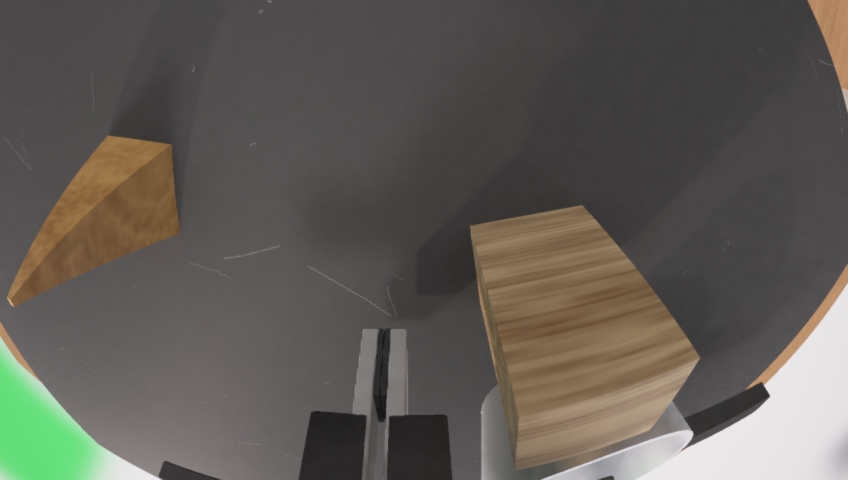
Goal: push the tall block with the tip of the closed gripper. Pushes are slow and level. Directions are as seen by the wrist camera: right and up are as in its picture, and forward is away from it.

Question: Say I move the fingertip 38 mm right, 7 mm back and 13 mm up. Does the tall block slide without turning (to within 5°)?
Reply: No.
